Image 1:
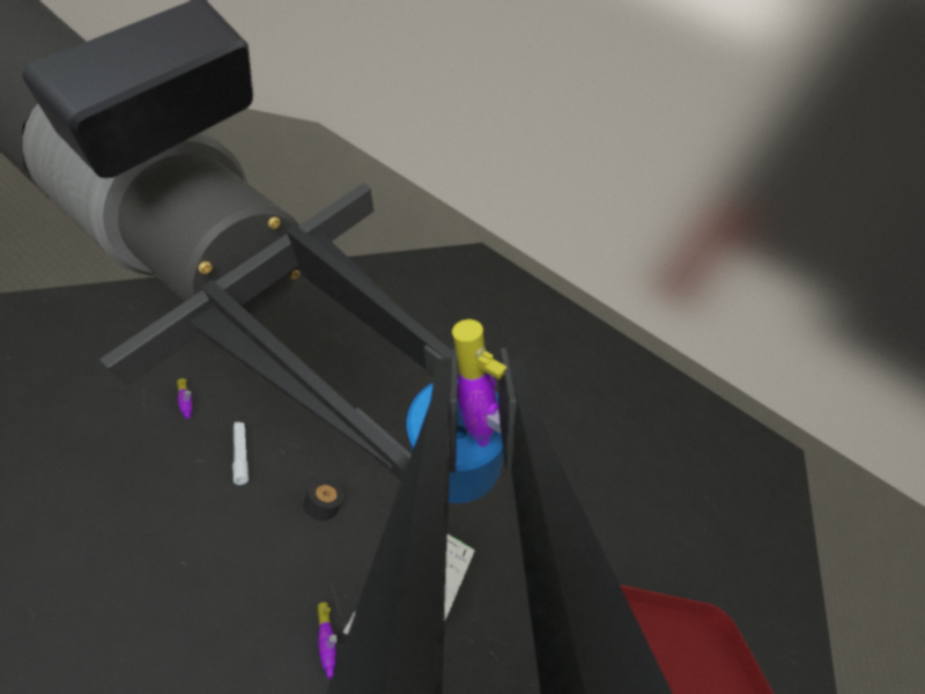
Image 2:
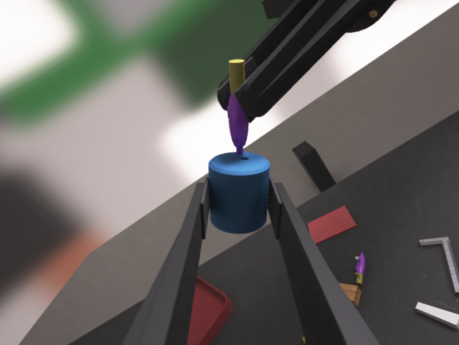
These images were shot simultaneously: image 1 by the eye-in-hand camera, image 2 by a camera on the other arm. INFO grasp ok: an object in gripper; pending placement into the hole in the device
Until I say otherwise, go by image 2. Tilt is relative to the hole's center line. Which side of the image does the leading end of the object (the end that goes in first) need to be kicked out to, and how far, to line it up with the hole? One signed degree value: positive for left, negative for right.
2°

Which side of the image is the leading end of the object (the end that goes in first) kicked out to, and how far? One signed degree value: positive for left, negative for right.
-2°

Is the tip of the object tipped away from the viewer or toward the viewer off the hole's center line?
Away

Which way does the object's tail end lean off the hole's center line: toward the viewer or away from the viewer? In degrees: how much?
Toward, 12°

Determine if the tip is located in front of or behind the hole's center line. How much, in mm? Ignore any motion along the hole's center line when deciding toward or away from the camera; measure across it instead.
Behind, 8 mm

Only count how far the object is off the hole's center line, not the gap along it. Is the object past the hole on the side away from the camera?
Yes

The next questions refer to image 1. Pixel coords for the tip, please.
(482, 441)

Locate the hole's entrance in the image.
(459, 432)

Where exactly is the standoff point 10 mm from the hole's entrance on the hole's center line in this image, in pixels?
(459, 419)

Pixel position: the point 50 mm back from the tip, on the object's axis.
(467, 332)

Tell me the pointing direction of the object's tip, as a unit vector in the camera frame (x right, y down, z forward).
[0.10, 0.68, 0.73]

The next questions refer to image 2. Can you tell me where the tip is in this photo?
(239, 153)

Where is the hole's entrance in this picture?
(244, 158)

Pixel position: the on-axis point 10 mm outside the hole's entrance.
(245, 141)

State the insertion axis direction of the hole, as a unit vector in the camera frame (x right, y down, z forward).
[0.00, 0.92, 0.39]

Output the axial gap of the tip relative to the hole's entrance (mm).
1 mm

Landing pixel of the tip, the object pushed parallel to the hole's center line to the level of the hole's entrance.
(239, 154)

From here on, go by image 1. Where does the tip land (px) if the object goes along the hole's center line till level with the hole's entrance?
(482, 442)

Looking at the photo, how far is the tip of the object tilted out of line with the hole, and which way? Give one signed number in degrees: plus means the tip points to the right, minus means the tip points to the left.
7°

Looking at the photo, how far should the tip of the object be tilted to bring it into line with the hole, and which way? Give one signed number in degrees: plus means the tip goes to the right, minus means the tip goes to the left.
-7°
